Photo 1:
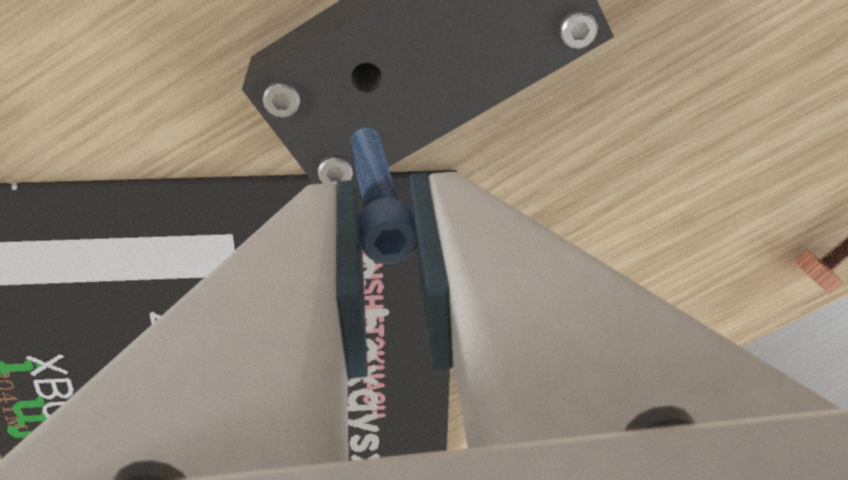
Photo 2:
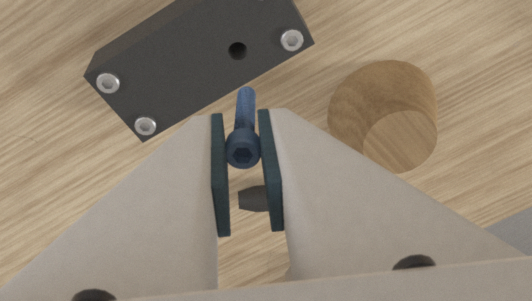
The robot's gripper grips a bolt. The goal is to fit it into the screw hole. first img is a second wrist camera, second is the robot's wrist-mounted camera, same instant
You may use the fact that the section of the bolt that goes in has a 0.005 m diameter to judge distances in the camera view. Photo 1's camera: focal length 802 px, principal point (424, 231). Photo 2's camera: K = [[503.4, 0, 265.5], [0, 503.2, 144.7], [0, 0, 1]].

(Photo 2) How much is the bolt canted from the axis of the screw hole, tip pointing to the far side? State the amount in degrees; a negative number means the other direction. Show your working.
Tip at (246, 94)
20 mm back along its center line: (244, 132)
If it were straight, that would be at (251, 134)
The difference has a component of 3.2 px to the near side
At about 3.72 px/mm, that's 3.2 / 3.72 = 0.9 mm
Its back end leans asin(0.9 / 20) = 3° that way, so its tip points to the far side
So: 3
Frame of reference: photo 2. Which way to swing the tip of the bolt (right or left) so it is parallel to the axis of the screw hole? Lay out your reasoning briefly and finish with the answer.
Tip at (246, 94)
20 mm back along its center line: (244, 132)
If it were straight, that would be at (251, 134)
The difference has a component of 7.2 px left
At about 4.39 px/mm, that's 7.2 / 4.39 = 1.6 mm
Its back end leans asin(1.6 / 20) = 5° that way, so its tip points right
So: Left
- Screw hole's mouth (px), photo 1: (366, 77)
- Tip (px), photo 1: (365, 140)
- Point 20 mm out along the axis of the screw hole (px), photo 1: (369, 118)
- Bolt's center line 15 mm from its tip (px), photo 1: (376, 186)
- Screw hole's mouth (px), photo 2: (237, 51)
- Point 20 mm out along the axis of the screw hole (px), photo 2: (241, 79)
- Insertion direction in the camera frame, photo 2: [-0.09, -0.55, 0.83]
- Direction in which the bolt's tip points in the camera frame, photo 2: [0.00, -0.52, 0.86]
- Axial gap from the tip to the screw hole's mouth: 29.1 mm
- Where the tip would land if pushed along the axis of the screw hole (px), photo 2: (241, 50)
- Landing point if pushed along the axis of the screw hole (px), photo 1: (361, 78)
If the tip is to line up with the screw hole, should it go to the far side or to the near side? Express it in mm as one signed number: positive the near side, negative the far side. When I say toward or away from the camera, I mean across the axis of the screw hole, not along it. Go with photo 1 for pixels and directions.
0.1
